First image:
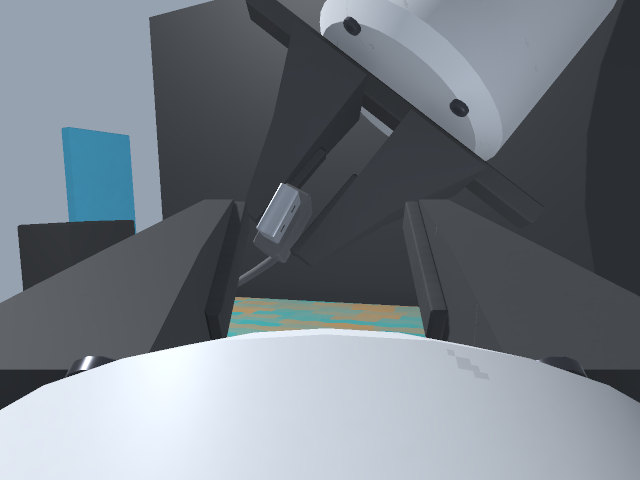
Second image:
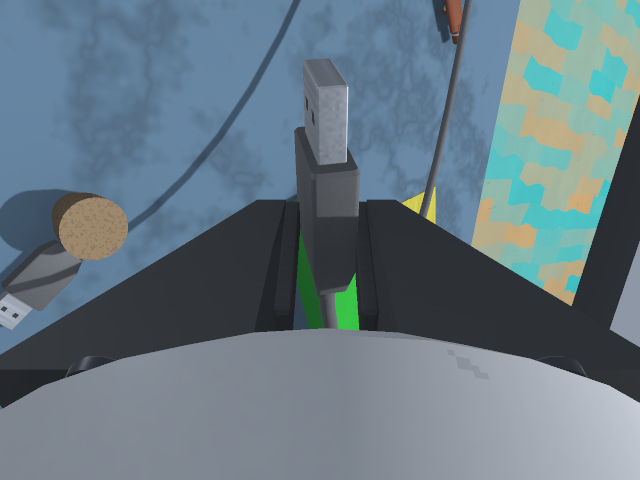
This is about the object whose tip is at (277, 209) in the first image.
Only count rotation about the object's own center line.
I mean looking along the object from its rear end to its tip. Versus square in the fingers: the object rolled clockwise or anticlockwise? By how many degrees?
clockwise, 12°
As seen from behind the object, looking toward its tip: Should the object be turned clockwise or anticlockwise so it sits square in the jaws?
anticlockwise
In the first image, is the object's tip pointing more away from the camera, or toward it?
toward
